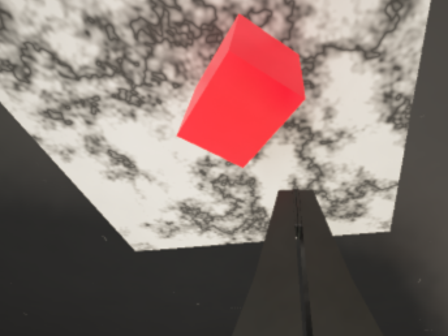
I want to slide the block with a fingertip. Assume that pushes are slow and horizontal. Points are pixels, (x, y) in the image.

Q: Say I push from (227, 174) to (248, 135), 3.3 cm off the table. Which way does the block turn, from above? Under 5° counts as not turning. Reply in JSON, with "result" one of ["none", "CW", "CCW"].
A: {"result": "CCW"}
